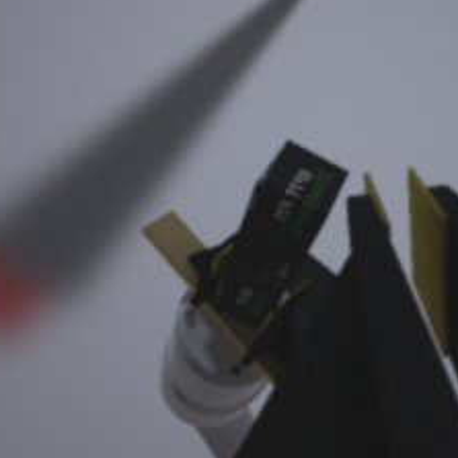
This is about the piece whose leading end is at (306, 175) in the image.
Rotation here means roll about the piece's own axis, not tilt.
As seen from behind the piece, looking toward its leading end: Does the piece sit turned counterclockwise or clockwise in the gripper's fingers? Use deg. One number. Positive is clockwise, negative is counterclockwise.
19
